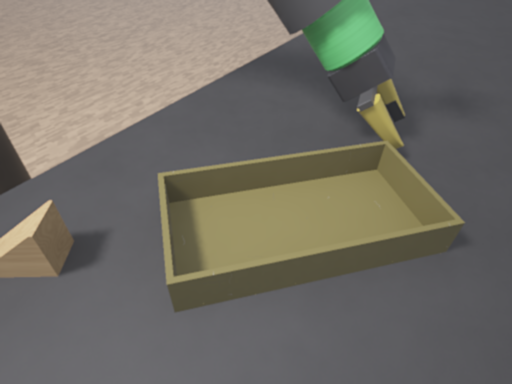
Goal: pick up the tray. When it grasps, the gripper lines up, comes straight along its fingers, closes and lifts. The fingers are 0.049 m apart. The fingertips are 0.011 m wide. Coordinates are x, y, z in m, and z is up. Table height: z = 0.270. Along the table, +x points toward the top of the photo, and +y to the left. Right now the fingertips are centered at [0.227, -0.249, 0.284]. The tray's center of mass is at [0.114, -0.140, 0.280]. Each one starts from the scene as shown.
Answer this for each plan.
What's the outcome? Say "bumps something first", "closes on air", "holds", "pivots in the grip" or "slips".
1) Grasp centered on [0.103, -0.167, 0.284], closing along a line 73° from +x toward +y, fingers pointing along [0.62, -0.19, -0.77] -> bumps something first
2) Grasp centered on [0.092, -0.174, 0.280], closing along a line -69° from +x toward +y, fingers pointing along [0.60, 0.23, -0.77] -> bumps something first
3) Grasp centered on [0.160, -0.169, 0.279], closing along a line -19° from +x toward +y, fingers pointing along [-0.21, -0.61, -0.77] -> holds
